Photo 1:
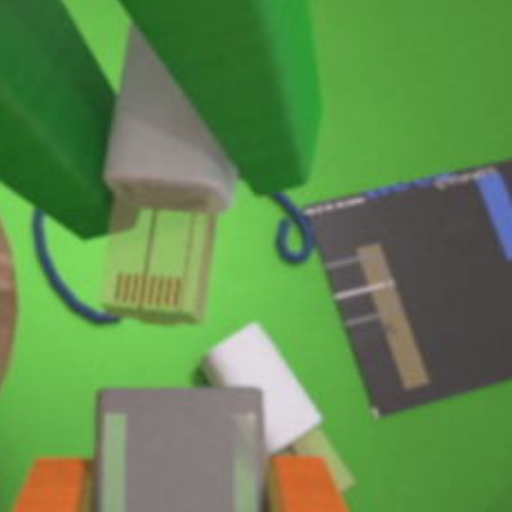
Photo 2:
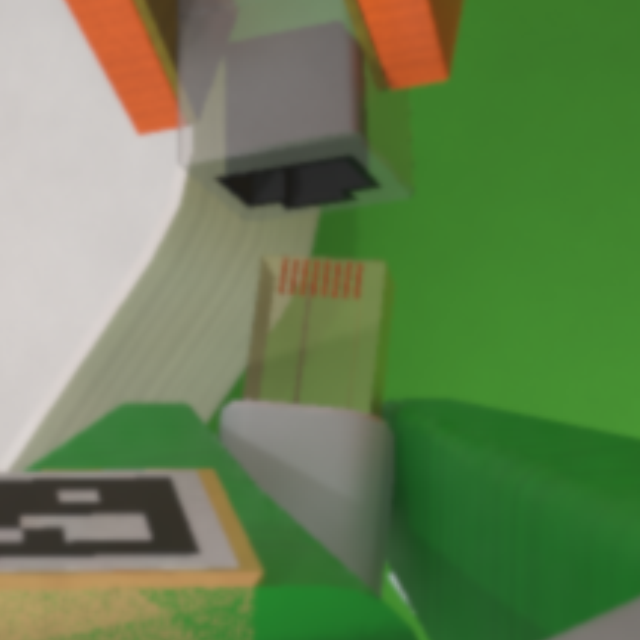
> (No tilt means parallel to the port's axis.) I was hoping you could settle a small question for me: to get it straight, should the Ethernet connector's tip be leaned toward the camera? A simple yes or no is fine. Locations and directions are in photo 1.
Yes

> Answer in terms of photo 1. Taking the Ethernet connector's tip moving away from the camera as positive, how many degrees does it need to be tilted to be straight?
-2°

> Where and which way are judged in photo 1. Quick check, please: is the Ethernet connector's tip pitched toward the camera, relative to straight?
No

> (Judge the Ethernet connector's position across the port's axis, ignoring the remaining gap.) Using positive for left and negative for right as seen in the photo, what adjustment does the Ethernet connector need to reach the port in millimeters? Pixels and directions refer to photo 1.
-3.5 mm

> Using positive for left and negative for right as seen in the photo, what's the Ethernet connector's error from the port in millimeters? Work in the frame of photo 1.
+3.5 mm

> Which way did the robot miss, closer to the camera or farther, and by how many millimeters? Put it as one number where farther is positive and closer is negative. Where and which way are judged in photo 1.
-1.6 mm

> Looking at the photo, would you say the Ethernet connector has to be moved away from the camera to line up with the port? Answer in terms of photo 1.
Yes

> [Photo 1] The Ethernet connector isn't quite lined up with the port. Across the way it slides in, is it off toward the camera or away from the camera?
toward

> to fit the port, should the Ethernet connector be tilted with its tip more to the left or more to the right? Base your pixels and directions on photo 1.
right

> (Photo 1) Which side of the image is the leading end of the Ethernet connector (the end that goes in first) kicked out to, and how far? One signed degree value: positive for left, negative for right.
8°
